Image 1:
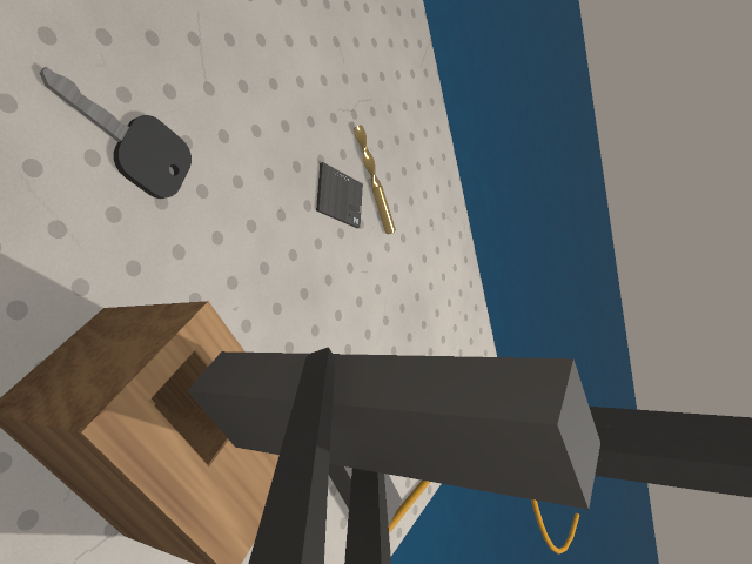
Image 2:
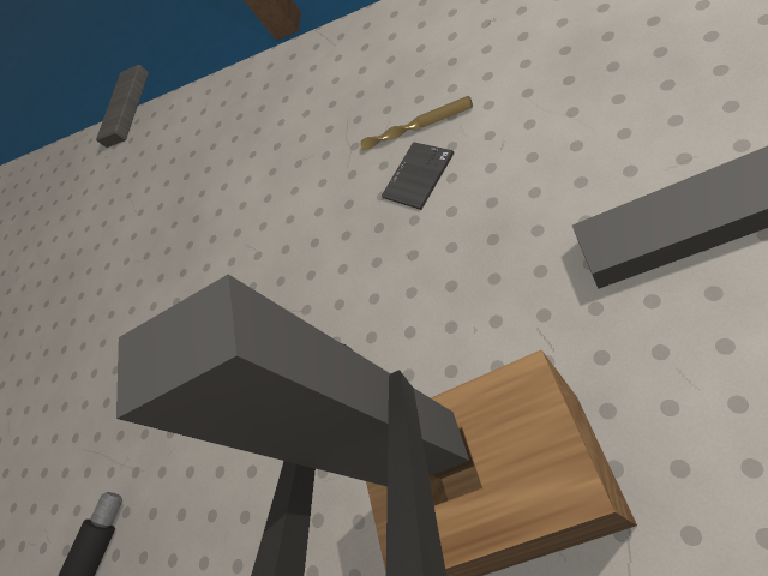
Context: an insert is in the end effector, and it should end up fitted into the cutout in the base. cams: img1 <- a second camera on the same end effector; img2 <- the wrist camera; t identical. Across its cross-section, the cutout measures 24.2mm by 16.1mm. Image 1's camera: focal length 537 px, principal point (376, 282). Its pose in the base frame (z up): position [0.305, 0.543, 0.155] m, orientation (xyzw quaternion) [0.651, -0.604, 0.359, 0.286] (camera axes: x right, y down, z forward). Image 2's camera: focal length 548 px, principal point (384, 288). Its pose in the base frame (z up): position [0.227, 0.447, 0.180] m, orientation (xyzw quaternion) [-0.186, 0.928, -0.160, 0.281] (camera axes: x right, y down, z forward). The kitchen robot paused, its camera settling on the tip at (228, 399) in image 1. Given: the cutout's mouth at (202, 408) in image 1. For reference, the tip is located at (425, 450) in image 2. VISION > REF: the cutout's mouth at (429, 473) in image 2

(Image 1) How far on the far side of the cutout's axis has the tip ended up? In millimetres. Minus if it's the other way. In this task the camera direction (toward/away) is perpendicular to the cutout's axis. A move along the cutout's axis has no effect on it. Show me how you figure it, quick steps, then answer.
Image 1: tip at (228, 399), cutout at (202, 408)
Image 2: tip at (425, 450), cutout at (429, 473)
Let g be the gap along the axis, d the offset away from image 1's camera, and s the offset downward in image 1
s ≈ -2.8 mm
In image 1 it looks 5.9 mm out along the axis: 0.61 g + 0.8 d + 0.01 s = 5.9
In image 2 it looks -5.1 mm across the axis (down is positive): -0.95 d + 0.31 s = -5.1
Solving: g = 3.9 mm, d = 4.5 mm
Answer: 4.5
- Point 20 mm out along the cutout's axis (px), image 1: (256, 414)
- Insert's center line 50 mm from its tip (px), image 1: (391, 416)
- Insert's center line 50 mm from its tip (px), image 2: (319, 406)
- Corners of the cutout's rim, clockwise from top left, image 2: (383, 459), (461, 427), (481, 488), (398, 519)
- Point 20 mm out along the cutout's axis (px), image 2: (396, 461)
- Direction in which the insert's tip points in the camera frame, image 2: [0.46, 0.40, 0.79]
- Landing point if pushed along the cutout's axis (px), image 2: (431, 452)
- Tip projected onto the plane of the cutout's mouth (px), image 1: (218, 398)
